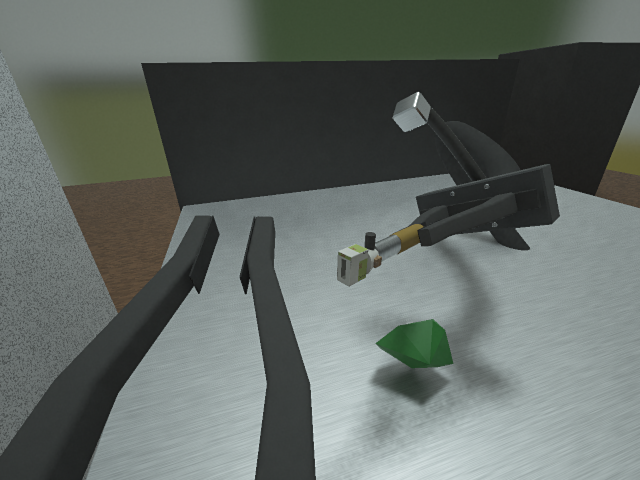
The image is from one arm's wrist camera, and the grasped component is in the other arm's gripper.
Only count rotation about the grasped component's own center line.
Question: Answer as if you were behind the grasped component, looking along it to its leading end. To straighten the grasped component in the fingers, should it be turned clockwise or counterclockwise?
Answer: Clockwise

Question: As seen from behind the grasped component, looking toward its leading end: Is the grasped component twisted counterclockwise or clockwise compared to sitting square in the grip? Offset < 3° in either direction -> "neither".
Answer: Counterclockwise

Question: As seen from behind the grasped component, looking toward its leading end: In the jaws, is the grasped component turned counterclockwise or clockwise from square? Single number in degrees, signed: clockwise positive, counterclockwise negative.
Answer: -24
